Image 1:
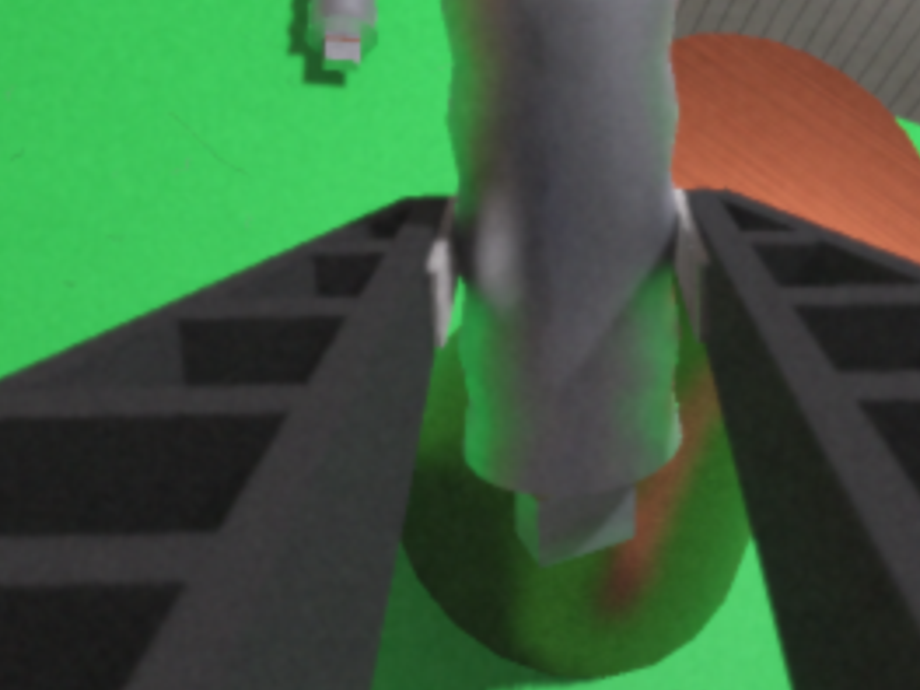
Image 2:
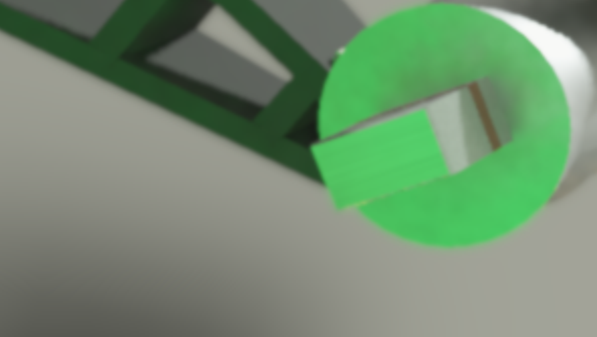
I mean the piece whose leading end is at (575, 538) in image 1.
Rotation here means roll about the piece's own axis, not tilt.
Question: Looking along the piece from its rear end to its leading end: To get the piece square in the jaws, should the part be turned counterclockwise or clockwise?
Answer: Clockwise

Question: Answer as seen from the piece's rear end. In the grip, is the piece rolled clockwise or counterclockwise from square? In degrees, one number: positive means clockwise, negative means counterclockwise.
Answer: -26

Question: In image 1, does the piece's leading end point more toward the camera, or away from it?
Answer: Away

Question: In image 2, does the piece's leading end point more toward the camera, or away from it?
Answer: Toward
